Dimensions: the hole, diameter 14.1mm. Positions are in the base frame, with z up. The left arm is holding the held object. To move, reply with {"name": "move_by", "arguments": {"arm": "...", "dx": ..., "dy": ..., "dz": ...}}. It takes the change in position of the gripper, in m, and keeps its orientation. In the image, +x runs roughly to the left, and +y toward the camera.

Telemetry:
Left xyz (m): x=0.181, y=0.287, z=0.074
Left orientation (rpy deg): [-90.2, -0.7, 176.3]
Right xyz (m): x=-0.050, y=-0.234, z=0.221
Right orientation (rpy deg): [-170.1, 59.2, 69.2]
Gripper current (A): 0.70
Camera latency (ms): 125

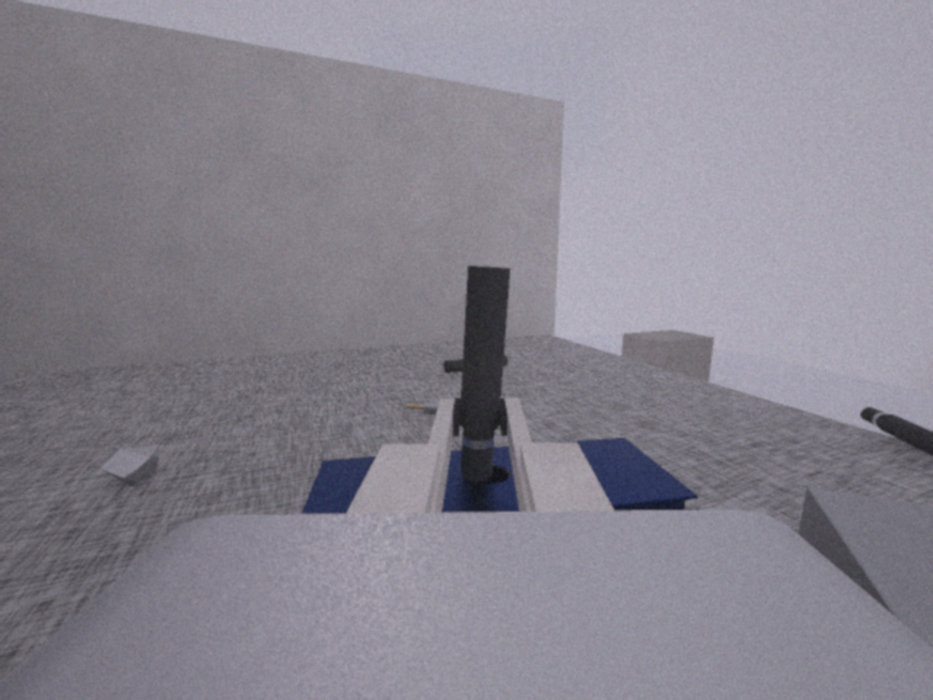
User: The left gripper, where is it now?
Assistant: x=0.181, y=0.287, z=0.074
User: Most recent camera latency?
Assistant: 125 ms
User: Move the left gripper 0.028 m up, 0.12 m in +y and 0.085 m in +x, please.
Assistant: {"name": "move_by", "arguments": {"arm": "left", "dx": 0.085, "dy": 0.120, "dz": 0.028}}
